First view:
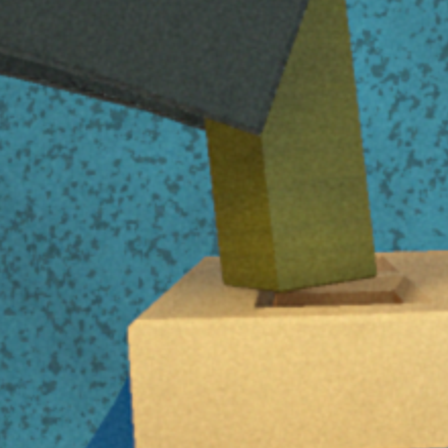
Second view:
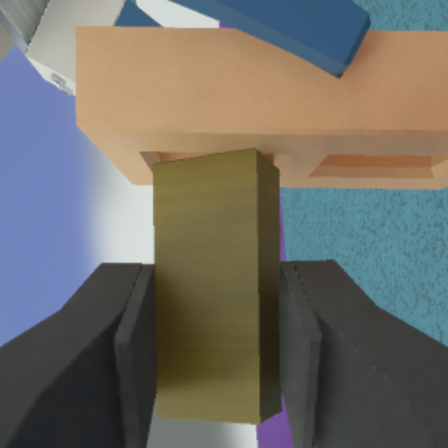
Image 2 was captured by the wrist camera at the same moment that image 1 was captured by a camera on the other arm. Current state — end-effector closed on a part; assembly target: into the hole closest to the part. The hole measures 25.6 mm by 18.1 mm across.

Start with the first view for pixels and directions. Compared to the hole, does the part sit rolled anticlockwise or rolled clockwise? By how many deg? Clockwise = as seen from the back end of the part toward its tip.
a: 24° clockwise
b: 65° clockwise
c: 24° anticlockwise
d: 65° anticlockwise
c
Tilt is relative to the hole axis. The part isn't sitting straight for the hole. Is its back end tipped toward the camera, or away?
Away
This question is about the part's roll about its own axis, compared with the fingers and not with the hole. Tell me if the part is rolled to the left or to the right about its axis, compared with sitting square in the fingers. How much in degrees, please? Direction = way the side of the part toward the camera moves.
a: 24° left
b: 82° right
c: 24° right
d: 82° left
c
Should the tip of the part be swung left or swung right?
It should be swung left.
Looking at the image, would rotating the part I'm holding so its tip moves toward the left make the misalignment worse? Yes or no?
No
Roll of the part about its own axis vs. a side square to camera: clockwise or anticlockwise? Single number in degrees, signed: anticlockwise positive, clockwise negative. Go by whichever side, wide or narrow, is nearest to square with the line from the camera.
23
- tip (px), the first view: [295, 282]
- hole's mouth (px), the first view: [338, 290]
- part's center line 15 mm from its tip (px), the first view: [283, 173]
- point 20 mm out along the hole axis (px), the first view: [335, 144]
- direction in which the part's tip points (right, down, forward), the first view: [0.11, 0.99, 0.01]
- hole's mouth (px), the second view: [216, 165]
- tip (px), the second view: [217, 165]
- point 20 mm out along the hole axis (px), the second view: [215, 260]
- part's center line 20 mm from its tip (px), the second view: [218, 265]
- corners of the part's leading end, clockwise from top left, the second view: [152, 163], [256, 146], [279, 167], [185, 180]
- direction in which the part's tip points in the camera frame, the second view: [-0.01, -1.00, -0.01]
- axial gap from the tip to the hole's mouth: 1.3 mm
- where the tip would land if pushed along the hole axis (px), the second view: [217, 158]
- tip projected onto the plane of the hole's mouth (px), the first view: [296, 291]
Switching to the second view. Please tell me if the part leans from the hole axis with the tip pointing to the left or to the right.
left
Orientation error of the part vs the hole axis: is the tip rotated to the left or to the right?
left
